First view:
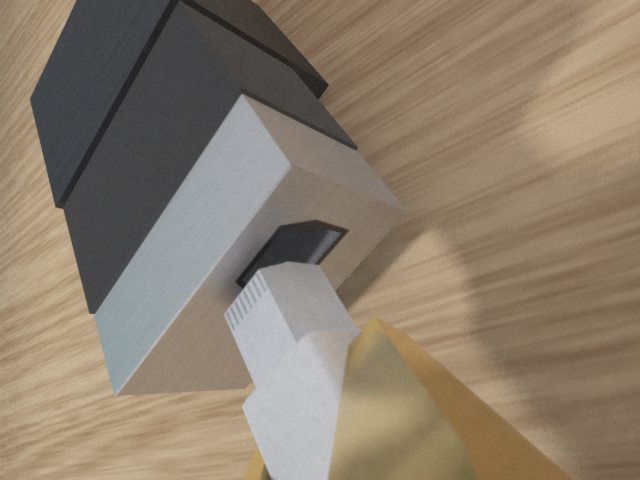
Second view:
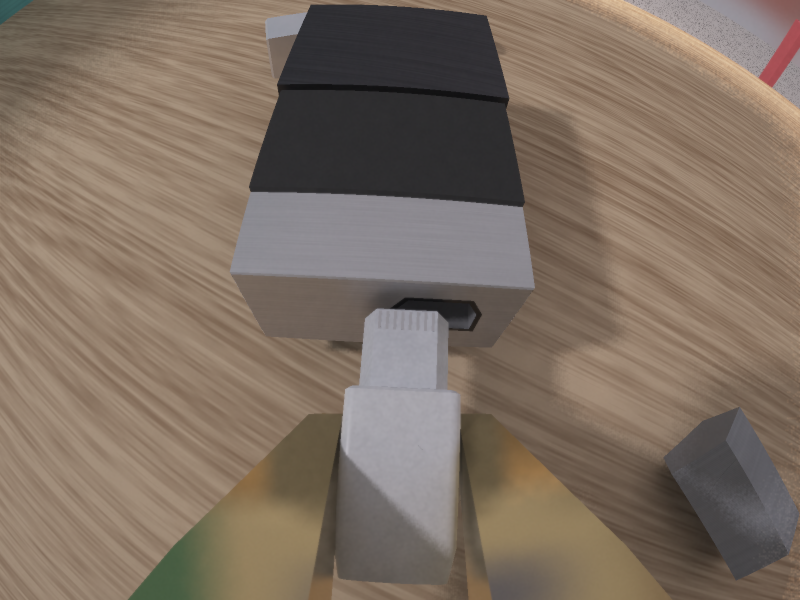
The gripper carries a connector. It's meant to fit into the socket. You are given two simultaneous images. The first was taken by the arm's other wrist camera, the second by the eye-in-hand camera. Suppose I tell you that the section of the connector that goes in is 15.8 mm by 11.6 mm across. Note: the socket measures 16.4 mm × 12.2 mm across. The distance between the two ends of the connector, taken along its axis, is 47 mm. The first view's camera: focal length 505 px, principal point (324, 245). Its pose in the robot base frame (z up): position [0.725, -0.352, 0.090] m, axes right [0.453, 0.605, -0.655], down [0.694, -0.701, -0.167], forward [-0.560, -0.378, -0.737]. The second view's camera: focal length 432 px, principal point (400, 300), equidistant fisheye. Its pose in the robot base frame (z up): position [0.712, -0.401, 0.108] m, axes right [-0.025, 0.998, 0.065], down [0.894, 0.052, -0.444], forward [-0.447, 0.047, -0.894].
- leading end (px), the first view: (268, 292)
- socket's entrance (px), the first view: (288, 261)
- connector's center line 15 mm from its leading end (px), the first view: (306, 368)
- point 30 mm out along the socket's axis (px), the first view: (380, 418)
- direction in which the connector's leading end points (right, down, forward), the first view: [-0.45, -0.71, 0.54]
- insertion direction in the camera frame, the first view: [-0.45, -0.69, 0.56]
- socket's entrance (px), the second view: (434, 315)
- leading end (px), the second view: (406, 321)
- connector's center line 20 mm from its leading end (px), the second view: (401, 425)
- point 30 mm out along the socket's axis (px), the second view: (434, 469)
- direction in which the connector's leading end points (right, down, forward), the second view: [0.05, -0.90, 0.43]
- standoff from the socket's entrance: 2 mm
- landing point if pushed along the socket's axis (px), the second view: (406, 310)
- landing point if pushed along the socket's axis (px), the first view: (262, 282)
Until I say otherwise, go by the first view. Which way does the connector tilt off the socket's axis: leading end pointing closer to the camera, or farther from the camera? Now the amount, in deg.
2° closer
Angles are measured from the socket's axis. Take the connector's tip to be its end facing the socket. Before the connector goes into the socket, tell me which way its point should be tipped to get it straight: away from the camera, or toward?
Away
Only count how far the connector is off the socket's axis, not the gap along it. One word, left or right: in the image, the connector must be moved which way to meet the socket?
right
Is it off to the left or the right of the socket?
left
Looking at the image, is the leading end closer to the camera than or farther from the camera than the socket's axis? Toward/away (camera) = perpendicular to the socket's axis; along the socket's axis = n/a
farther
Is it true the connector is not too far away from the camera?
No
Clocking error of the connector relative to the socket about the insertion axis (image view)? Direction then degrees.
CCW 4 deg
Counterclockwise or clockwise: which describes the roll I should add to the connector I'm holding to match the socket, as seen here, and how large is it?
Clockwise, 4°.
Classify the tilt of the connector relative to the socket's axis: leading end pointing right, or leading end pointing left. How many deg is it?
1° right
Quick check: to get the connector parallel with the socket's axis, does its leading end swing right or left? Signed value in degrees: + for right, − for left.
-1
